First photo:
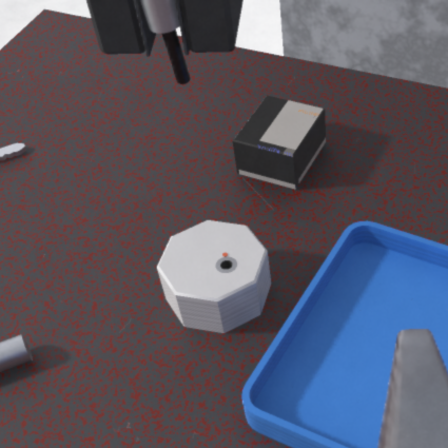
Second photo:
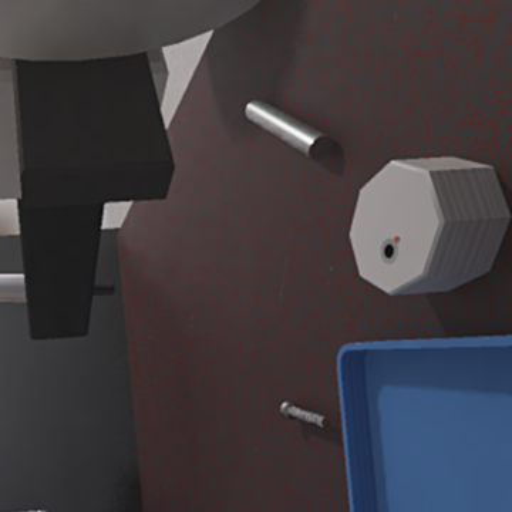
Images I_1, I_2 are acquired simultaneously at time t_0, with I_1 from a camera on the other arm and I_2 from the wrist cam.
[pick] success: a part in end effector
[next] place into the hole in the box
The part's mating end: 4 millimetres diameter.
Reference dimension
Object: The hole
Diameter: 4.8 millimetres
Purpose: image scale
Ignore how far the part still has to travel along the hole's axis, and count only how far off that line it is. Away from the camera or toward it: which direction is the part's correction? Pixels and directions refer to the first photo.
Away from the camera.

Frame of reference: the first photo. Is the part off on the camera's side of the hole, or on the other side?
the camera's side

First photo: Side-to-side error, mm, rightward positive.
-2 mm

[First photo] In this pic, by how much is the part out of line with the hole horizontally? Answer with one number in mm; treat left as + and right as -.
+2 mm

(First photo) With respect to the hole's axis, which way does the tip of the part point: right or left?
Right

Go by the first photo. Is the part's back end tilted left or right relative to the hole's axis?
Left
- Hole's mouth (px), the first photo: [226, 264]
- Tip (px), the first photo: [184, 81]
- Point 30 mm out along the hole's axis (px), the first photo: [215, 208]
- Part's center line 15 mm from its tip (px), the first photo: [169, 33]
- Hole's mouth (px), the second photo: [389, 251]
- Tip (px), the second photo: [114, 289]
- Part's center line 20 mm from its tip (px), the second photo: [55, 288]
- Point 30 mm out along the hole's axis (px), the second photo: [299, 257]
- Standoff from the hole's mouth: 90 mm
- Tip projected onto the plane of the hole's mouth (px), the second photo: [371, 270]
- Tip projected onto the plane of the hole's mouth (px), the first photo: [224, 286]

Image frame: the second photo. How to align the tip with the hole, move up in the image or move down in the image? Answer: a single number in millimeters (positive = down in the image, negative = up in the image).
-6

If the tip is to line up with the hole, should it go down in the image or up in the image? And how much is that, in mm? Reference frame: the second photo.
6 mm up
